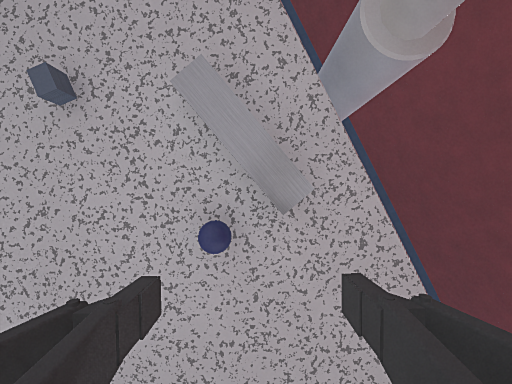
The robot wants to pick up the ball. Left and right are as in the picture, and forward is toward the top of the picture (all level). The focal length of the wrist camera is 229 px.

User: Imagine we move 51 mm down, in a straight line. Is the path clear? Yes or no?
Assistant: Yes

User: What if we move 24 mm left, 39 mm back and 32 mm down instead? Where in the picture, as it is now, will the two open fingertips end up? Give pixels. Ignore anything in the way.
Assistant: (146, 328) and (289, 326)

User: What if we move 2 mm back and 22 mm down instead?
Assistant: (175, 282) and (328, 280)

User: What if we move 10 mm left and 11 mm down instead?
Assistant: (152, 286) and (318, 284)

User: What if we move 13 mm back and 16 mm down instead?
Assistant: (171, 303) and (331, 301)

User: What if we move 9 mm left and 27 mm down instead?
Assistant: (163, 275) and (312, 273)

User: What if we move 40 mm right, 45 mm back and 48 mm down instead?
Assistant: (240, 322) and (369, 320)

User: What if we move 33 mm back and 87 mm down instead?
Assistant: (199, 285) and (306, 283)

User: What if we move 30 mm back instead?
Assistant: (161, 348) and (340, 346)
